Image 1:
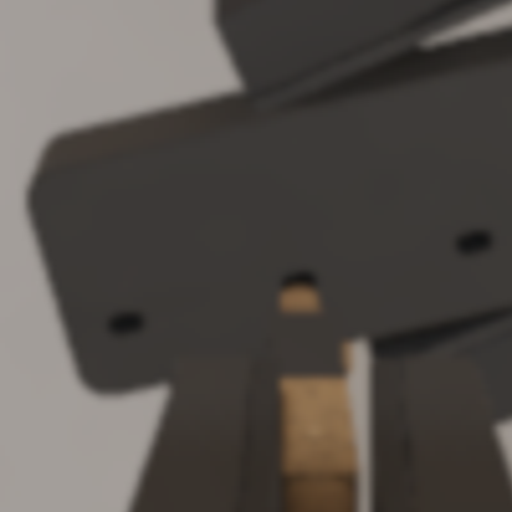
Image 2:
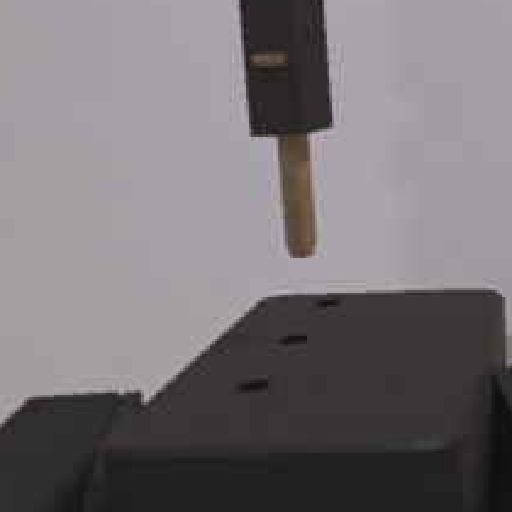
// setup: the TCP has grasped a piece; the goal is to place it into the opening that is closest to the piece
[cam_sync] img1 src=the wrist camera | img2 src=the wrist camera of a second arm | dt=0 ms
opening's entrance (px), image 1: [299, 283]
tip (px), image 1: [298, 296]
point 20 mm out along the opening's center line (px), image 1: [302, 349]
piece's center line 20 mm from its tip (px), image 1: [305, 368]
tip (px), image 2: [302, 256]
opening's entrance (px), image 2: [294, 339]
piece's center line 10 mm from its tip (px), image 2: [293, 145]
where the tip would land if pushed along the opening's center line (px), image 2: [307, 339]
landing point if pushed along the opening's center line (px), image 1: [297, 272]
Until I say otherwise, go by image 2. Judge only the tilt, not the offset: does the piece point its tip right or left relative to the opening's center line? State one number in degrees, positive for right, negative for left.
1
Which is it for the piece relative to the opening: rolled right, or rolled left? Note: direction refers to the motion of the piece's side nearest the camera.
left
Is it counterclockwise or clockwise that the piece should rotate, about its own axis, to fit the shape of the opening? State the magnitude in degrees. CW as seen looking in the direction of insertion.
13° counterclockwise
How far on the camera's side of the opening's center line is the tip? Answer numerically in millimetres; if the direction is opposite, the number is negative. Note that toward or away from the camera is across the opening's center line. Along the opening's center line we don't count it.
0.3
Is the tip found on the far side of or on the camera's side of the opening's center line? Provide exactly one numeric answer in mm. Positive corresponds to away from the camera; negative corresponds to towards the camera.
-0.3
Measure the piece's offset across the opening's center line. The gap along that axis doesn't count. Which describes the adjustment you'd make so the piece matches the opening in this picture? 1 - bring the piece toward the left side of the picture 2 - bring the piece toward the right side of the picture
1
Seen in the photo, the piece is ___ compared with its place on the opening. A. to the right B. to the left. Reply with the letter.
A
